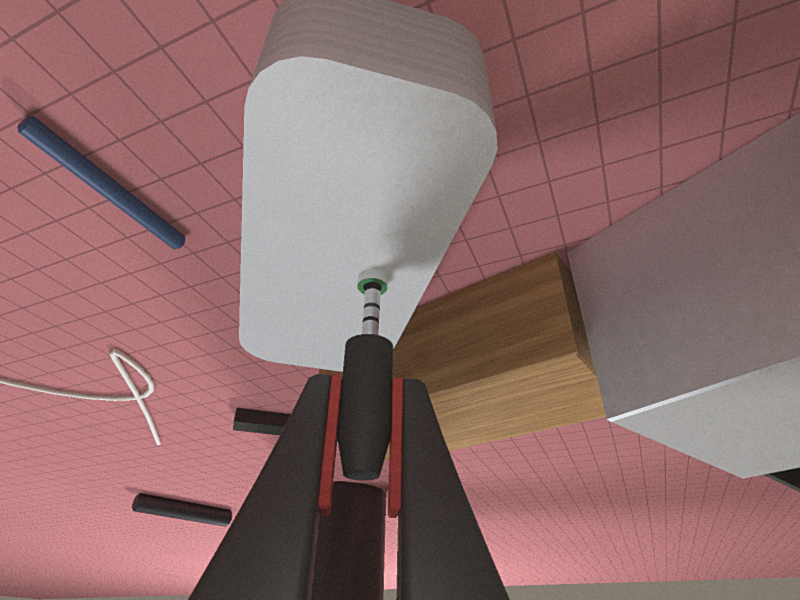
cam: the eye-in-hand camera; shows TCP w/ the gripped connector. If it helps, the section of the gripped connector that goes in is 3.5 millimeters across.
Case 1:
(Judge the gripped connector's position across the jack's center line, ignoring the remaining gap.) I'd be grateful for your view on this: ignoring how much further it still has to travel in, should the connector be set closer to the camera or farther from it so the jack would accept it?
farther
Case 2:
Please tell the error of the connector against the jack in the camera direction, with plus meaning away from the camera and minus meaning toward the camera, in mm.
-1.2 mm
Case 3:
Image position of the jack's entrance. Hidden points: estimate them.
(372, 287)
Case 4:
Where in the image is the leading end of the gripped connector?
(372, 291)
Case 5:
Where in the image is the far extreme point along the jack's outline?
(372, 292)
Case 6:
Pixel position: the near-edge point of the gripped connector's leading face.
(372, 288)
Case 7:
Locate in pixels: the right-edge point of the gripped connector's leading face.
(378, 291)
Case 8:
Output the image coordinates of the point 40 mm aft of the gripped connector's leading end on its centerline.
(361, 475)
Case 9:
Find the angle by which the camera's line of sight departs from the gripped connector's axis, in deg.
54°
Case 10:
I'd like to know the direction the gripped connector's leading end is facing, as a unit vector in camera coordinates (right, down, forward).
[0.02, -0.81, 0.58]
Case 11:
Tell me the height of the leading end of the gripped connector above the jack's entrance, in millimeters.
2.1 mm
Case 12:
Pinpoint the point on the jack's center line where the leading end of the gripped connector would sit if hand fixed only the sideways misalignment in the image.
(372, 294)
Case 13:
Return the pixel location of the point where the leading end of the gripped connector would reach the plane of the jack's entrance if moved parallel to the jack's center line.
(373, 284)
